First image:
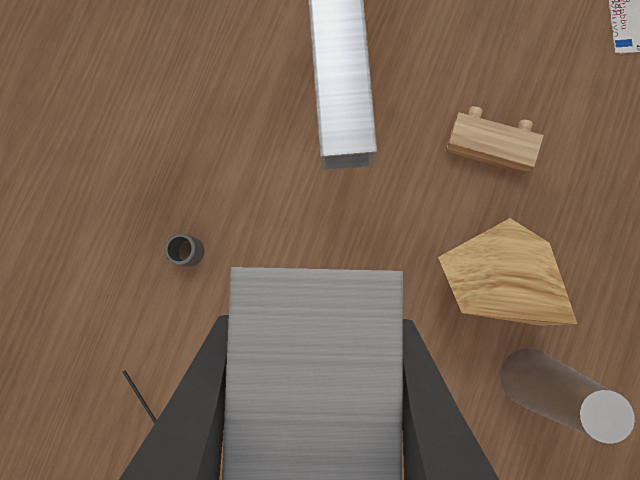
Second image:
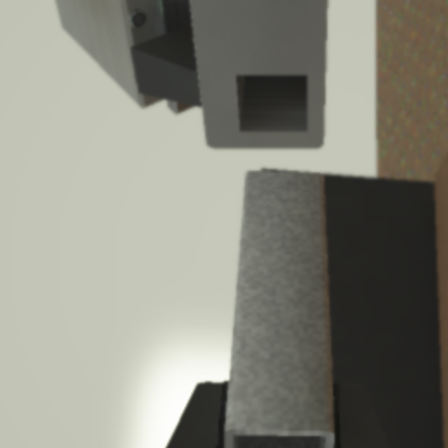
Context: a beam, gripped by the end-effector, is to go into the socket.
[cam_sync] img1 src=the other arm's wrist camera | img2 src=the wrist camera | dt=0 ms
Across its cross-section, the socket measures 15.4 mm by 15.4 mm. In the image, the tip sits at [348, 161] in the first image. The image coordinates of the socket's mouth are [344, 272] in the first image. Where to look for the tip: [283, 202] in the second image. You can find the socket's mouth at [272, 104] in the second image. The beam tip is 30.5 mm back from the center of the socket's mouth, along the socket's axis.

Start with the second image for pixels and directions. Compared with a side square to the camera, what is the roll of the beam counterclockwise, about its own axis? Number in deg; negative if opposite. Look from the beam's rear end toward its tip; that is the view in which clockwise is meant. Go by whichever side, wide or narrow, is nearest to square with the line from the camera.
0
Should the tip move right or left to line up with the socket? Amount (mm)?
3.1 mm left
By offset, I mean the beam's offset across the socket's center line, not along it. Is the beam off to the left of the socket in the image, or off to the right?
It's off to the right.
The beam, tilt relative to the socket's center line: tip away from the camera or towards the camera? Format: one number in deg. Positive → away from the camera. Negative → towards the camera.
+6
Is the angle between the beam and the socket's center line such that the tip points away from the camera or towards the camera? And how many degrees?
6° away
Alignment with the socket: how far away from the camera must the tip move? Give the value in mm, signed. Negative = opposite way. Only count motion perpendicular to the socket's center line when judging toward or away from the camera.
-0.6
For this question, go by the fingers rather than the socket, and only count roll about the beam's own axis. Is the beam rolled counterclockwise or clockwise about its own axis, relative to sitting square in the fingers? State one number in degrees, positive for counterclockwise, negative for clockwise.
0
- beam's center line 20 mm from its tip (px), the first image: [342, 92]
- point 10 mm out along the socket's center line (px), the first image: [344, 234]
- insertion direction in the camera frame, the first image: [-0.02, 0.99, -0.10]
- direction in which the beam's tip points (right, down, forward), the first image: [0.07, 0.99, -0.12]
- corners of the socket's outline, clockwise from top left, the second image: [235, 74], [307, 75], [307, 131], [239, 131]
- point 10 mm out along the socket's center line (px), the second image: [271, 132]
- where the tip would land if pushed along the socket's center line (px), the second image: [286, 107]
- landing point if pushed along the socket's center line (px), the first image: [346, 272]
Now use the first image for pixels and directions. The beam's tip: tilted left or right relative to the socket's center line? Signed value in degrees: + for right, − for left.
+6
